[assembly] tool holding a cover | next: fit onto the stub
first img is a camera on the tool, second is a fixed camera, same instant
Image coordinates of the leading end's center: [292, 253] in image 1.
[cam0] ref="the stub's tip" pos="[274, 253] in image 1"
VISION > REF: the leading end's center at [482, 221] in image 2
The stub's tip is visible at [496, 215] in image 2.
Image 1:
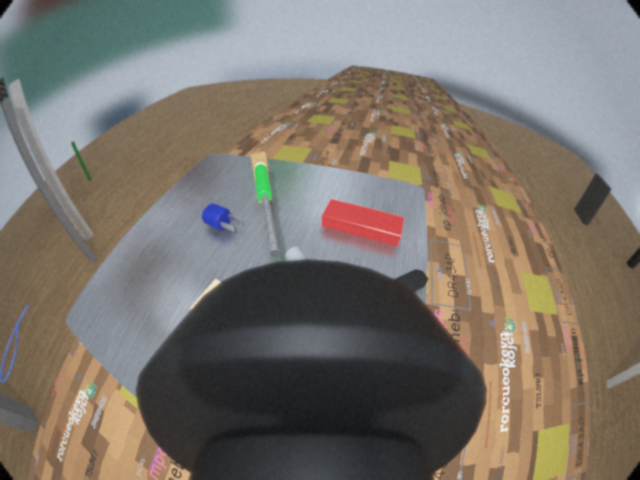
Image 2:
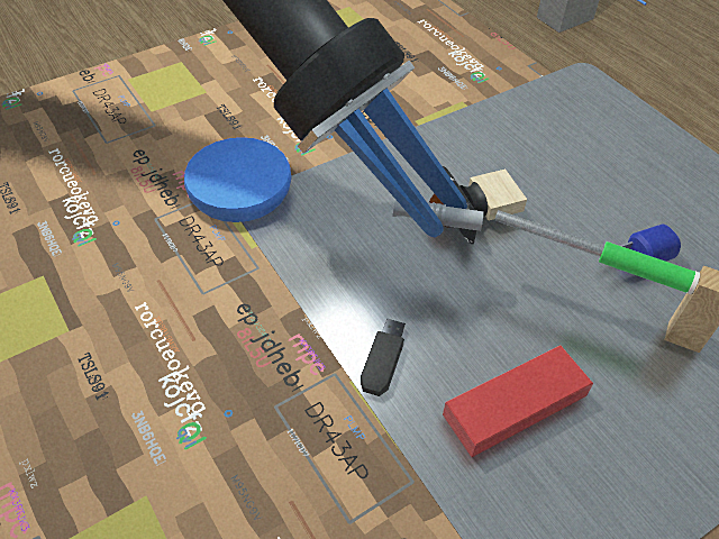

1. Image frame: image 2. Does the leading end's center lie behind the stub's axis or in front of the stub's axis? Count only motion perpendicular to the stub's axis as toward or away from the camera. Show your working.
Image 2: leading end at [482, 221], stub at [496, 215]
Image 1: leading end at [292, 253], stub at [274, 253]
Let g be the gap along the axis, d the offset away from image 2's camera, and s the offset downward in image 2
s ≈ 6.4 mm
In image 2 it looks 7.0 mm out along the axis: 0.99 g - 0.11 d = 7.0
In image 1 it looks 12.2 mm across the axis (right is positive): -0.69 d + 0.72 s = 12.2
Solving: g = 5.8 mm, d = -11.0 mm
Answer: In front
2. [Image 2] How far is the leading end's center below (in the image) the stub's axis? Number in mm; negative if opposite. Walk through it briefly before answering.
Leading end at [482, 221], stub at [496, 215]
Gap along the axis ≈ 5.8 mm
Pushed straight on, it lands at [491, 224]
Its miss has a component of 10.4 px toward the bottom of the picture
Scale that way ≈ 1.62 px/mm
Offset = 10.4 / 1.62 = 6.4 mm
Answer: 6.4
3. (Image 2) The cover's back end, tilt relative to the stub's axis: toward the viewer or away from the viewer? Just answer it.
Toward
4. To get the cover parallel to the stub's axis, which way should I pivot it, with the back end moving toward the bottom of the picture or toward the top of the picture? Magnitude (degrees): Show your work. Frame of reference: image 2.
Leading end at [482, 221]
50 mm back along its center line: [401, 209]
If it were straight, that would be at [407, 195]
The difference has a component of 15.1 px toward the bottom of the picture
At about 1.6 px/mm, that's 15.1 / 1.6 = 9.4 mm
Its back end leans asin(9.4 / 50) = 11° that way, so its leading end points toward the top of the picture
Answer: Up, 11°
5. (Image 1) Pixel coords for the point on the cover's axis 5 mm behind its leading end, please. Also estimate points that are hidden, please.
[296, 258]
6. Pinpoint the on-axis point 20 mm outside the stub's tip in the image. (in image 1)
[279, 276]
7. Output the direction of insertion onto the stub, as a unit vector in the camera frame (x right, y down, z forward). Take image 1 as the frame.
[-0.27, -0.71, 0.65]
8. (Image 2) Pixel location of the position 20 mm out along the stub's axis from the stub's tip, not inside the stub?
[466, 205]
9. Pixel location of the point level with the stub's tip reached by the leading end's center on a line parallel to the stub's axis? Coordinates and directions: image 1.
[291, 246]
